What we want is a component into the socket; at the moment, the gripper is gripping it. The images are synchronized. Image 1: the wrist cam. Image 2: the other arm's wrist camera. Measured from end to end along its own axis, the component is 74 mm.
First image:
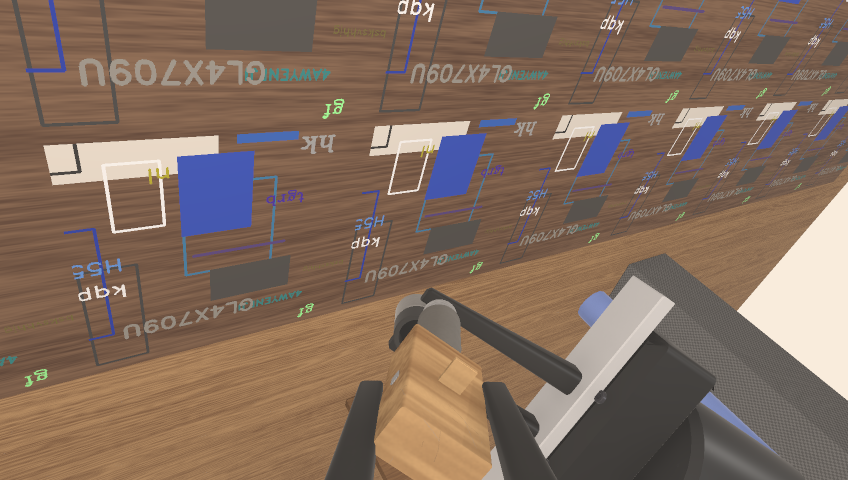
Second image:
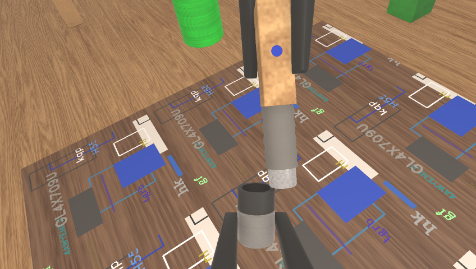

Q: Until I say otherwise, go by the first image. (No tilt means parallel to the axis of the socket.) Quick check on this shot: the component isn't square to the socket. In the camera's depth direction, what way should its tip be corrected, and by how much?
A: Away from the camera, 2°
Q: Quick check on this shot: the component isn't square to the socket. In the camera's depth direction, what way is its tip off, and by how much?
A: Toward the camera, 2°
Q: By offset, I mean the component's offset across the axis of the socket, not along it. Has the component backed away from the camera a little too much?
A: No
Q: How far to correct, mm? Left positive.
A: 8.3 mm
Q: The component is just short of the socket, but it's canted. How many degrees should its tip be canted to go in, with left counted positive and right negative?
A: +5°
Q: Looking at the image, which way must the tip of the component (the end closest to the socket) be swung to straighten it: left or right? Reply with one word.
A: left
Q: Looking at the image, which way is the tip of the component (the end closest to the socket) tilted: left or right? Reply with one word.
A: right
